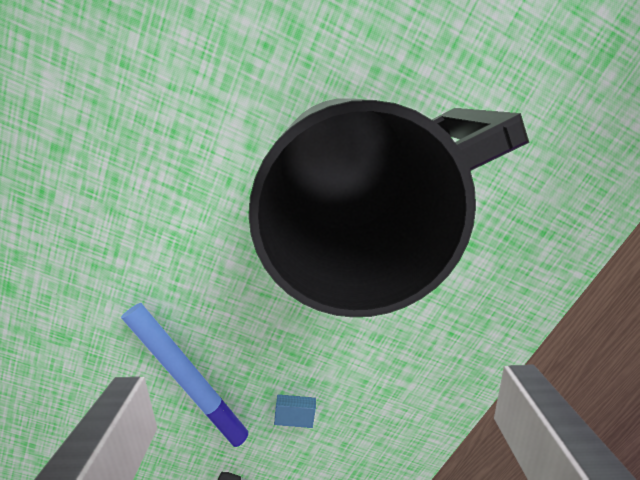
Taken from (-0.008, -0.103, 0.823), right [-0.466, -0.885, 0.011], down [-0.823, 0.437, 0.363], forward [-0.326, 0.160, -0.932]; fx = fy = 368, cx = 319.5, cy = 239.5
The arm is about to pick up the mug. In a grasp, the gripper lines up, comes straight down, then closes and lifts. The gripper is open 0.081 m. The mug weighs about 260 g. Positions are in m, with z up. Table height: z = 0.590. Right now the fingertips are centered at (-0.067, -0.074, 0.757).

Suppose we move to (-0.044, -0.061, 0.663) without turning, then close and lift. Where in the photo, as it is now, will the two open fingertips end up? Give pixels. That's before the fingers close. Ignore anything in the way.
(182, 219) and (359, 213)

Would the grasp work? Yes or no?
Yes

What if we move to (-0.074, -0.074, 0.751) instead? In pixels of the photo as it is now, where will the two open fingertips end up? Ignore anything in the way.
(177, 405) and (497, 395)

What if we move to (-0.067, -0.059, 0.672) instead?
(201, 270) and (380, 265)
